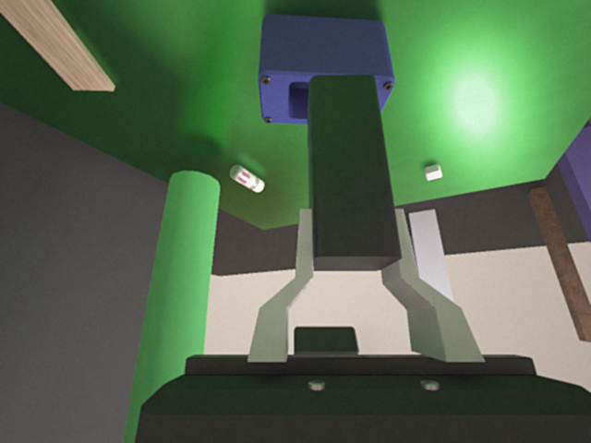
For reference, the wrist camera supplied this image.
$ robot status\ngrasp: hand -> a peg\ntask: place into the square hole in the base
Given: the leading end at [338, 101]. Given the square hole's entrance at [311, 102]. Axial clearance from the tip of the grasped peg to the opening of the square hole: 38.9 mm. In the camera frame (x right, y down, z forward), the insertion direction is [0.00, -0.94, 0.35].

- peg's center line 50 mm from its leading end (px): [344, 183]
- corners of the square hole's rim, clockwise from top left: [288, 81], [339, 83], [330, 120], [287, 118]
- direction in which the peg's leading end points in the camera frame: [0.00, -0.94, 0.35]
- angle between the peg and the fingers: 0°
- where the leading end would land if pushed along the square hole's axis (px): [334, 51]
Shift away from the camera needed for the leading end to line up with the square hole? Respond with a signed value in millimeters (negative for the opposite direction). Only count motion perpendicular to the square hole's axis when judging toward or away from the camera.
36.8
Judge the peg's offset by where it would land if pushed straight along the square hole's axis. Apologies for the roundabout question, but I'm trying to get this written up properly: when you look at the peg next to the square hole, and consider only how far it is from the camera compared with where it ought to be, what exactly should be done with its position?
Move it farther from the camera
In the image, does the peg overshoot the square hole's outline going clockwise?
No.
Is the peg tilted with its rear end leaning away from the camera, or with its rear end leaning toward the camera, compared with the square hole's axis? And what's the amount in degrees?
0°
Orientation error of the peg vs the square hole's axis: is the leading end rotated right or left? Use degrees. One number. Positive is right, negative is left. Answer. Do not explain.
0
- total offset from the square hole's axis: 40.4 mm
